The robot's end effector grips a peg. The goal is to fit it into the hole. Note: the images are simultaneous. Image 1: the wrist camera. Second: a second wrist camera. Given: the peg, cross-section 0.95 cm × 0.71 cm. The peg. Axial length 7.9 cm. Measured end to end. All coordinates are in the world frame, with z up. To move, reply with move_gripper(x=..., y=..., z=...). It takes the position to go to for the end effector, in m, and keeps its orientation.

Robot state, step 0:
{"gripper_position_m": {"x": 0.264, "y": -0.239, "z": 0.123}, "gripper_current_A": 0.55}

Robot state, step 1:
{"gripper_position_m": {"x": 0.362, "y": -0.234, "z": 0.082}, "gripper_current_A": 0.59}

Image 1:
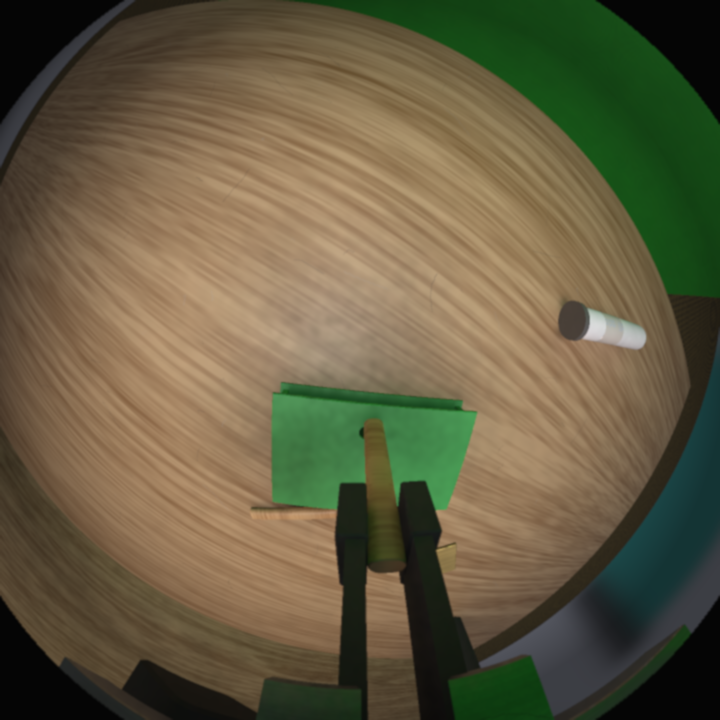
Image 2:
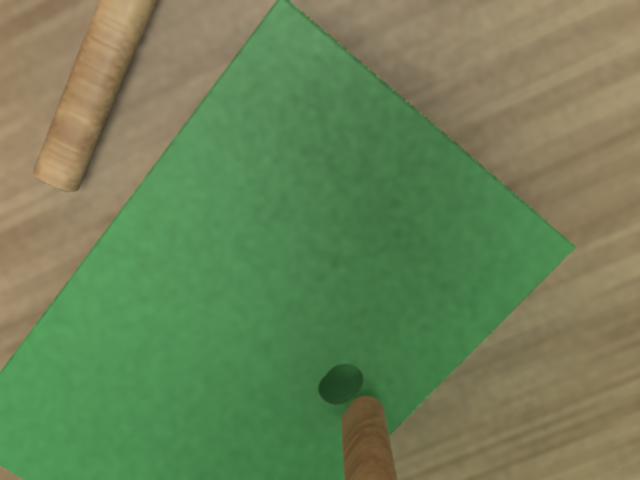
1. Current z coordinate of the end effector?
0.082
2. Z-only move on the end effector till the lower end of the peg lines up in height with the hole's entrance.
move_gripper(x=0.362, y=-0.234, z=0.078)
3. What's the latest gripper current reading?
0.59 A
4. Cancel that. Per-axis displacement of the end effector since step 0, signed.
{"x": 0.098, "y": 0.005, "z": -0.041}
